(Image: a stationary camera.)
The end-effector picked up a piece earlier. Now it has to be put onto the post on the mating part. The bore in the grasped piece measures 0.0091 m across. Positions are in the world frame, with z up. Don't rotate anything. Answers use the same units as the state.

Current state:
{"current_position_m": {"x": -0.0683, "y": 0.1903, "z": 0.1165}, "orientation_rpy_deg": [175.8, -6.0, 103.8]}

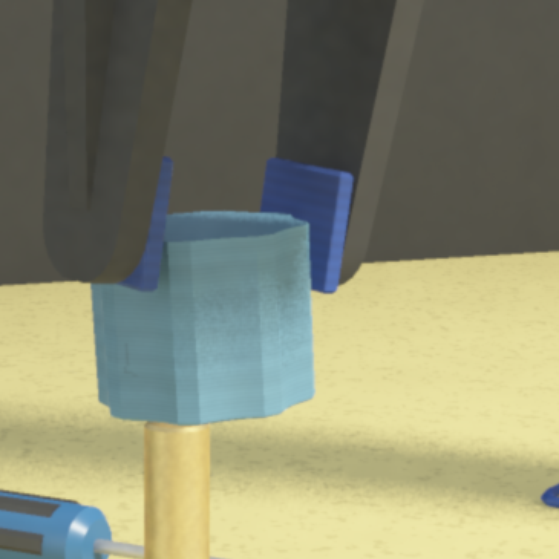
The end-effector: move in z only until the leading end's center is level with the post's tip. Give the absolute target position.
{"x": -0.0683, "y": 0.1903, "z": 0.1089}
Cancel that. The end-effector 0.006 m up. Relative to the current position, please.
{"x": 0.0000, "y": 0.0000, "z": 0.0060}
